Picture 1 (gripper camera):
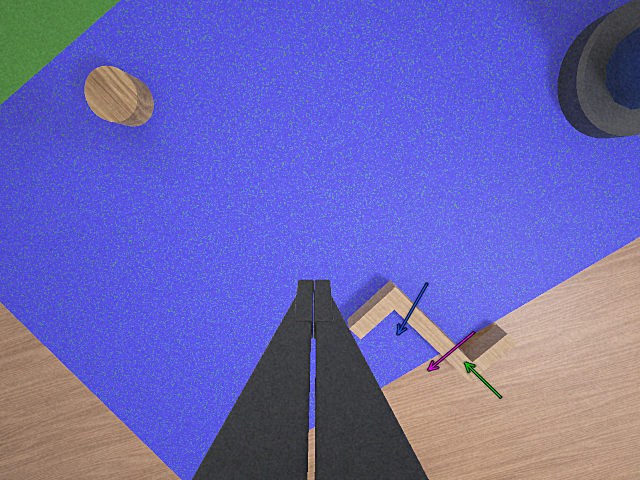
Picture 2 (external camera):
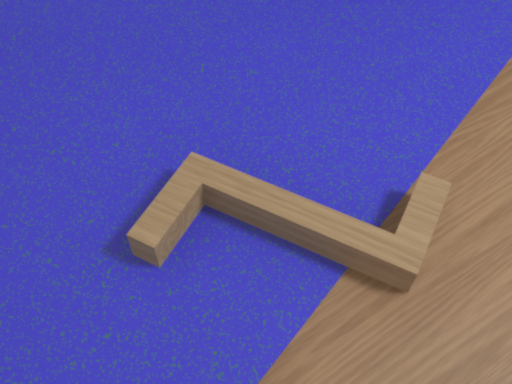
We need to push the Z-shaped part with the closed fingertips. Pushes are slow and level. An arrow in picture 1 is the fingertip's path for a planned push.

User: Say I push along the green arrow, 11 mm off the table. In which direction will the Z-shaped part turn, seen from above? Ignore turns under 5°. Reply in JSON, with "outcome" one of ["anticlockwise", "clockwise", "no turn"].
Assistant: {"outcome": "no turn"}
